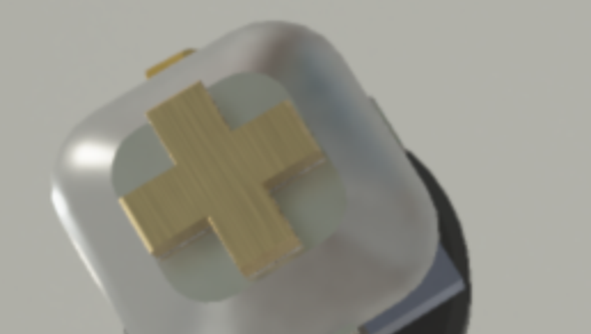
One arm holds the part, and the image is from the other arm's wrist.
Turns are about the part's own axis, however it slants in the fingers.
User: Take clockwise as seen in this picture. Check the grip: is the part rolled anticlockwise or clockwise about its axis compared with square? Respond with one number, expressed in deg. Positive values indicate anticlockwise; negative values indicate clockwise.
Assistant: 2
